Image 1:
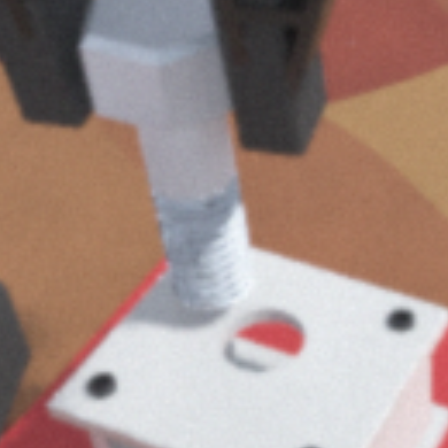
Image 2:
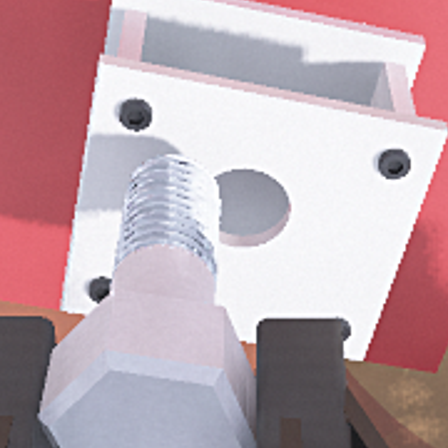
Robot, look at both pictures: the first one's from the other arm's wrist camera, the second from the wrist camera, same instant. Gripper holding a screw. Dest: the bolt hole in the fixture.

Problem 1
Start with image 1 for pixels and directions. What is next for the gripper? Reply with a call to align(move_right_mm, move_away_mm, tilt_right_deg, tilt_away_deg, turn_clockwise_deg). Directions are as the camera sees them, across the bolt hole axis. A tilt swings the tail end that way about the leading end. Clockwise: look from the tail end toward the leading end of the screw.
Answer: align(5.4, -8.8, -1, -2, 0)
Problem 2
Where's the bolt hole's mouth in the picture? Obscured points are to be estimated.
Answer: [263, 339]
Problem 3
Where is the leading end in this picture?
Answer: [213, 283]
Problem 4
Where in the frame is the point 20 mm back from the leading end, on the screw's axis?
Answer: [193, 176]
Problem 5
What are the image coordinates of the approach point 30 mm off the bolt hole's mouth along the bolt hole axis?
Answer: [235, 183]
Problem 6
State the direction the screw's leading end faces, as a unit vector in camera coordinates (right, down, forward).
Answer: [-0.01, 0.74, 0.67]
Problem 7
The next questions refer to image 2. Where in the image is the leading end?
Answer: [173, 193]
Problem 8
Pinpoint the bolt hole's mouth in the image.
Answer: [243, 209]
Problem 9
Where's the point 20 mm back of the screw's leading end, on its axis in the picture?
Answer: [164, 285]
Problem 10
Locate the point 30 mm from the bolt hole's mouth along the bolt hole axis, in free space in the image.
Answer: [243, 359]
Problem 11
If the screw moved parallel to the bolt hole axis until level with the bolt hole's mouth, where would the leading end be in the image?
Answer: [174, 174]
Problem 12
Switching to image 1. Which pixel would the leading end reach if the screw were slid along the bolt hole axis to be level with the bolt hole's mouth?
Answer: [218, 305]
